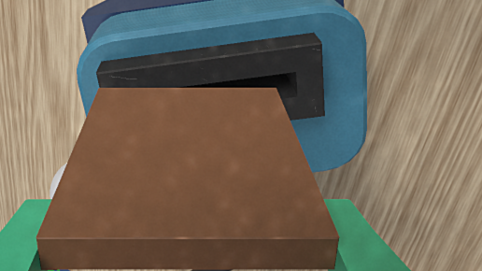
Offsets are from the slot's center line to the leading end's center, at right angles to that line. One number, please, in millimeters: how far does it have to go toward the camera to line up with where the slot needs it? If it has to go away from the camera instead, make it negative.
-3.0 mm

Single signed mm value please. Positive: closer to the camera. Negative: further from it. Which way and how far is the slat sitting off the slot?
3.0

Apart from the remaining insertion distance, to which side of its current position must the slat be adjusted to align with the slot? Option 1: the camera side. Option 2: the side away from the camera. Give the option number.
2

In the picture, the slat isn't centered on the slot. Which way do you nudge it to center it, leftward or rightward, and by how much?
Rightward, 6.2 mm

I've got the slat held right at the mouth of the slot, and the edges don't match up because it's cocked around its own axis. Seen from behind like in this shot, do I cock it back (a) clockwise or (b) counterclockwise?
b

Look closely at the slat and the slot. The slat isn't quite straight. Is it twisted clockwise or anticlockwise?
clockwise

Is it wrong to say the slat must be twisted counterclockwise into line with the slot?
No
